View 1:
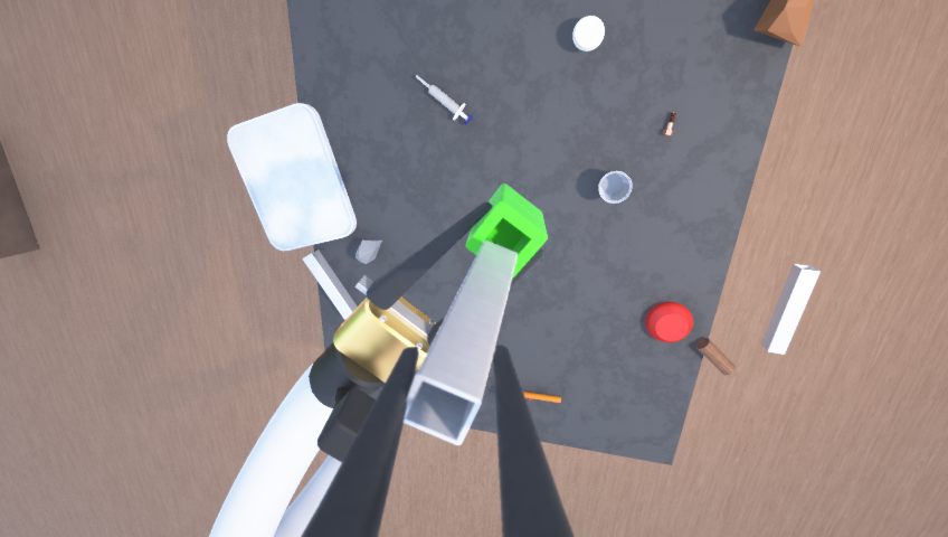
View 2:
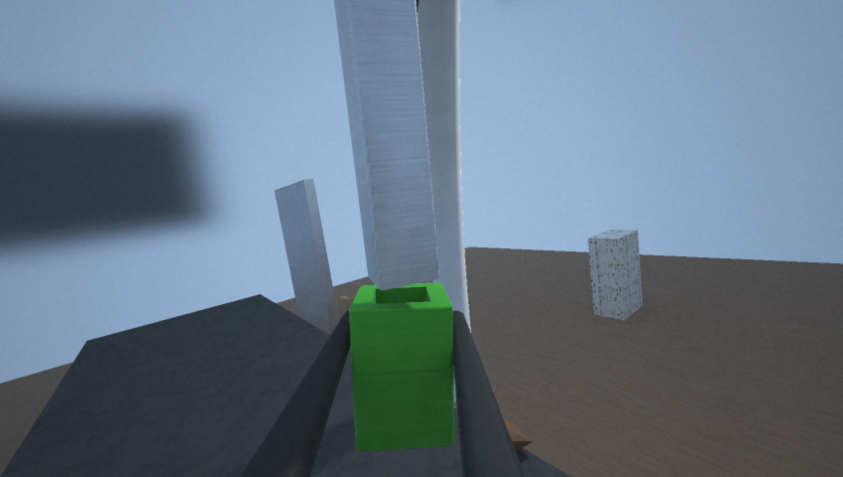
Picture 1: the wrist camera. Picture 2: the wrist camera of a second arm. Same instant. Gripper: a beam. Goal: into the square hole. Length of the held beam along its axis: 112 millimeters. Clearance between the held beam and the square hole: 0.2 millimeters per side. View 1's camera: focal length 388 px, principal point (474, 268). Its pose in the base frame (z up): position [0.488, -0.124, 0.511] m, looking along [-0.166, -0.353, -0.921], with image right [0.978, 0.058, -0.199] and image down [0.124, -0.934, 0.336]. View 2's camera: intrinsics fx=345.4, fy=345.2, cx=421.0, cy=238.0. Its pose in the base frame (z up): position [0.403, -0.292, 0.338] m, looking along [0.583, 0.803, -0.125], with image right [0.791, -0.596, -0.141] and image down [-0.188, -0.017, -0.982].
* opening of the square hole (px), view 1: (505, 241)
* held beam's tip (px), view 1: (494, 262)
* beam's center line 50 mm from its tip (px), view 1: (478, 306)
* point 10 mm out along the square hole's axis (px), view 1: (505, 248)
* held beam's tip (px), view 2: (402, 276)
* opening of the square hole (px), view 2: (401, 294)
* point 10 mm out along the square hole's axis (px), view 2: (400, 268)
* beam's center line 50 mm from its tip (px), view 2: (386, 123)
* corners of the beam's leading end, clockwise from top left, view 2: (367, 275), (419, 265), (441, 278), (380, 290)
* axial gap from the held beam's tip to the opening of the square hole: 9.0 mm
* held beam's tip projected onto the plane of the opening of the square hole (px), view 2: (403, 302)
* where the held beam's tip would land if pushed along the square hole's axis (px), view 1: (495, 256)

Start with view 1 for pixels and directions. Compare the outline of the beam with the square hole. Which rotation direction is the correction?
Clockwise

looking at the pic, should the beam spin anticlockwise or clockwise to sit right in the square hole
clockwise

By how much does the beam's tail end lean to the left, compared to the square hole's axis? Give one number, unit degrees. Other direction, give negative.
5

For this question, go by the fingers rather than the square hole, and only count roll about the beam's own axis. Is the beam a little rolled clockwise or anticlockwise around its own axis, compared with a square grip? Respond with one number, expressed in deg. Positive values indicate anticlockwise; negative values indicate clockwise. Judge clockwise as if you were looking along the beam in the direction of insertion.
-21

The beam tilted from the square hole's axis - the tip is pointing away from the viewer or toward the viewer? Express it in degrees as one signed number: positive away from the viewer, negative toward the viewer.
-1

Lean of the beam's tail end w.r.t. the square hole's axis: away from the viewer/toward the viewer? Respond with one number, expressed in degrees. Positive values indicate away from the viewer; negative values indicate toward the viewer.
1

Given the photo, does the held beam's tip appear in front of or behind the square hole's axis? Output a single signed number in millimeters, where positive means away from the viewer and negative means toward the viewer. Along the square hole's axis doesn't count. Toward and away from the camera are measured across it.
9.1
